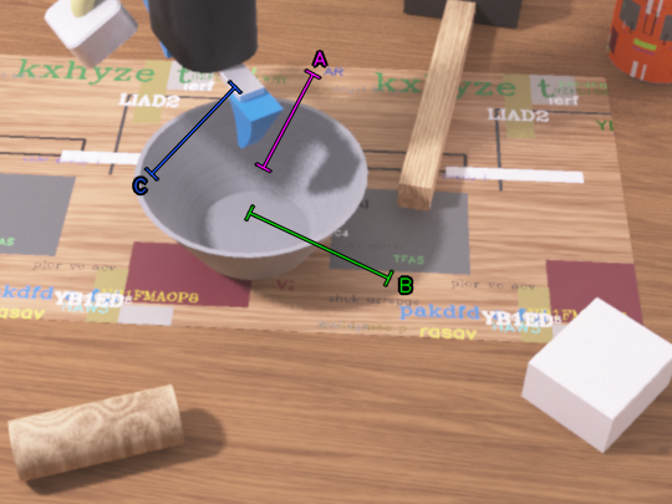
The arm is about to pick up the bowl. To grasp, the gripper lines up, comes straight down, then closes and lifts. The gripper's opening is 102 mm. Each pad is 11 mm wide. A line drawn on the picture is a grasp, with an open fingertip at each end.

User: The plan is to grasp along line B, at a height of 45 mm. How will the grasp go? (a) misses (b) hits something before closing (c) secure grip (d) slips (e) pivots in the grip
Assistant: e
